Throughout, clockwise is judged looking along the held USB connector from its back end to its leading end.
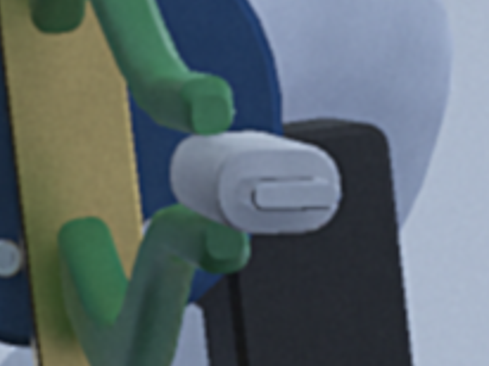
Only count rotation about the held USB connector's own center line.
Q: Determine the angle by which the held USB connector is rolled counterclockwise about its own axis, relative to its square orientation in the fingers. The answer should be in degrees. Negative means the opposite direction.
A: 6
